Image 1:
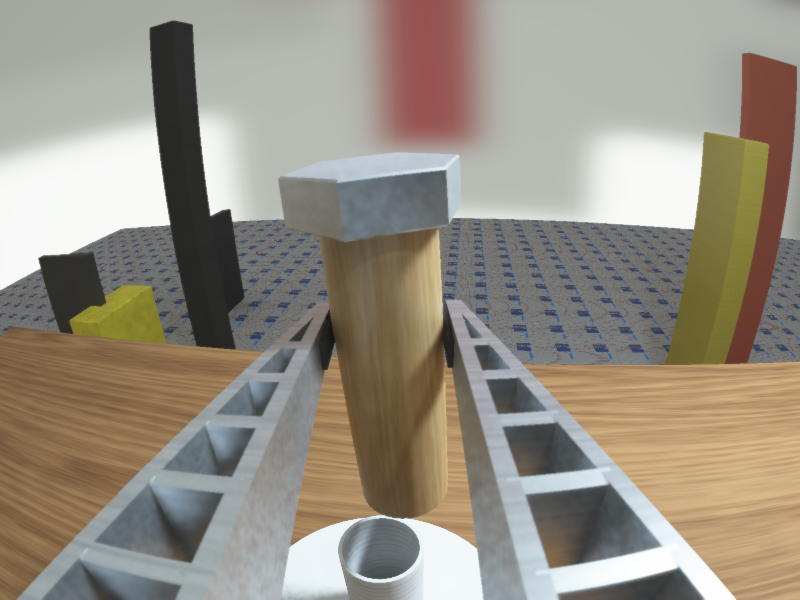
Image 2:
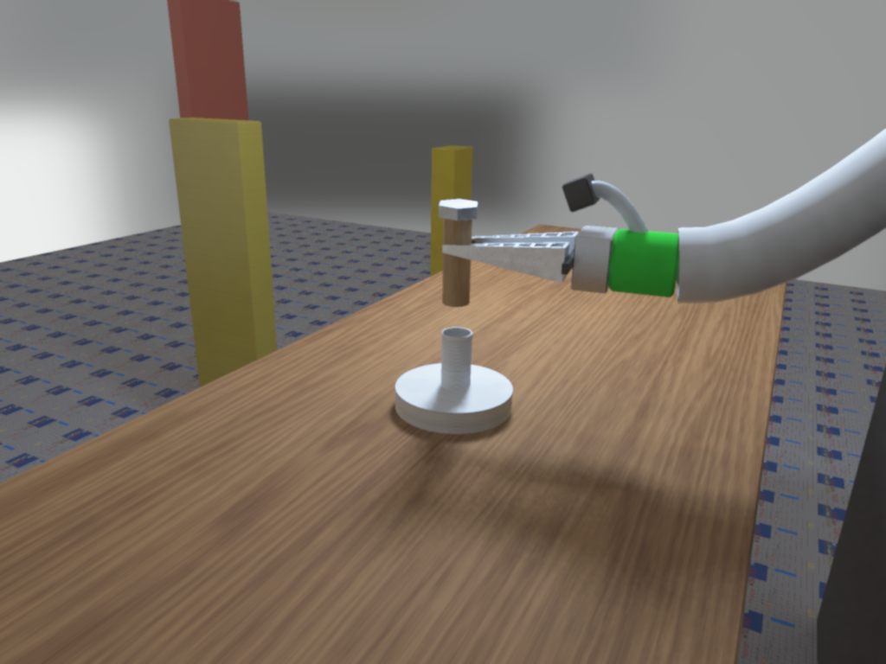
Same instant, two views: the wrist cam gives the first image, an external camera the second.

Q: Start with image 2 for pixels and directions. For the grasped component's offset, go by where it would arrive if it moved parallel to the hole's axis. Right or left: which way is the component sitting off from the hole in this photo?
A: left
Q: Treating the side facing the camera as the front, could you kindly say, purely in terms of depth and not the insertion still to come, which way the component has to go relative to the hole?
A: Toward the front
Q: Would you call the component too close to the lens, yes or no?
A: No
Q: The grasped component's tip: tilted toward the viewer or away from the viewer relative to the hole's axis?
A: Away
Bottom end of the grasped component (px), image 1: [405, 485]
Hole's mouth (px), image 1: [380, 547]
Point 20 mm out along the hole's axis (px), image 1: [376, 513]
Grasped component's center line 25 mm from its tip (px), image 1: [398, 429]
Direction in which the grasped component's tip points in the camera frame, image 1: [0.08, 0.91, 0.41]
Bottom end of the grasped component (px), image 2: [455, 302]
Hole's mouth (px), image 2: [457, 332]
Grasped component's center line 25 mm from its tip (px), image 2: [456, 278]
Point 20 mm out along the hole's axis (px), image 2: [457, 313]
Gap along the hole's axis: 2.8 cm
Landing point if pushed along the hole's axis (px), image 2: [455, 328]
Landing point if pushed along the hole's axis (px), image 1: [407, 535]
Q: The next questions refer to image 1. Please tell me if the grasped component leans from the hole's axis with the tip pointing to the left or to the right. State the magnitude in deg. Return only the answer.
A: 3 degrees right
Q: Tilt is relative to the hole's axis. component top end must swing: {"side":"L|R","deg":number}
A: {"side":"R","deg":3}
